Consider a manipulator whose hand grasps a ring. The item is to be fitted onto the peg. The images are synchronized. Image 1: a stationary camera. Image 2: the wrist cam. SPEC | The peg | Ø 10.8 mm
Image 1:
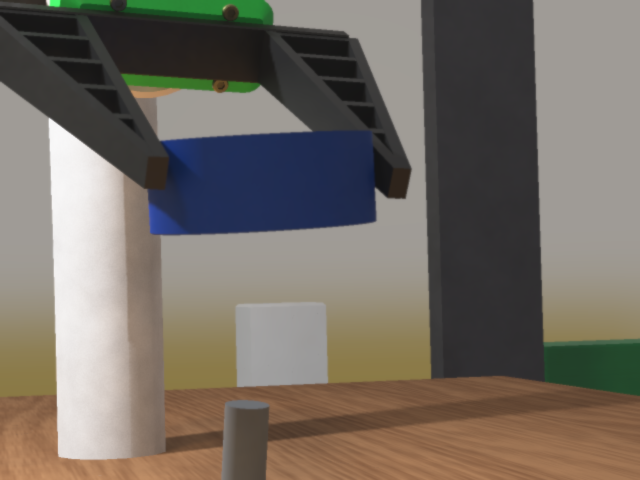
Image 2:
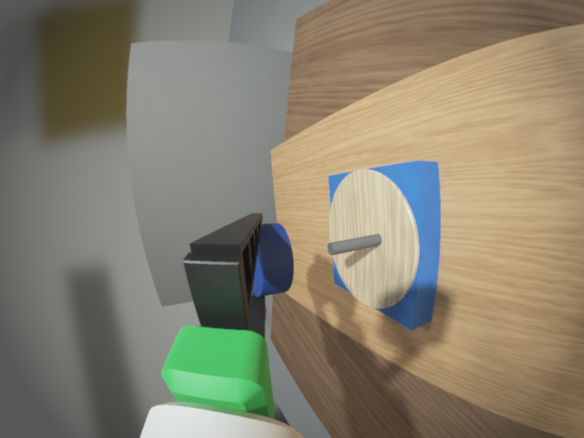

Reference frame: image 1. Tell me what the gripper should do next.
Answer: Tilt the ring's back end 6° right, pivoting on its leading end. Then slide it straight on.
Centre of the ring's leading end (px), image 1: (263, 227)
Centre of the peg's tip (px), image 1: (247, 404)
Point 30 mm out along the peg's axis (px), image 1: (253, 281)
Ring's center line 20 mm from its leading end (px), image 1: (259, 143)
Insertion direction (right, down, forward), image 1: [-0.05, 1.00, 0.07]
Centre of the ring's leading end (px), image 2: (279, 257)
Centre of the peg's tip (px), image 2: (330, 249)
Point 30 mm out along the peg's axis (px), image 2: (296, 255)
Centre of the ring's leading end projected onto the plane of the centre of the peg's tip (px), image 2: (329, 249)
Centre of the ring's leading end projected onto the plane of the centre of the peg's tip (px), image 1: (255, 406)
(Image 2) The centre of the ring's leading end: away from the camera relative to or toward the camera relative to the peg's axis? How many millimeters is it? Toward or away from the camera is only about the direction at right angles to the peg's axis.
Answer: Away, 2.8 mm
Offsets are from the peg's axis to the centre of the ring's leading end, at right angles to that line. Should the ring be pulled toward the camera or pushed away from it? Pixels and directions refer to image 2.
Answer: pulled
